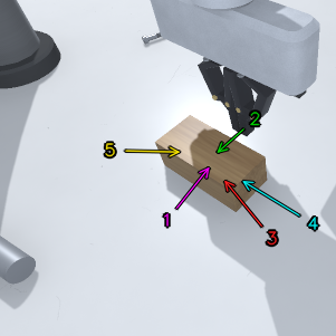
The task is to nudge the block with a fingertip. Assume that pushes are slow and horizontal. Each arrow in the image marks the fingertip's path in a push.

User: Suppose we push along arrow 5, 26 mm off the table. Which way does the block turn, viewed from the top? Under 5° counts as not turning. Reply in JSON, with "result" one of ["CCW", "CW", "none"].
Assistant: {"result": "CW"}
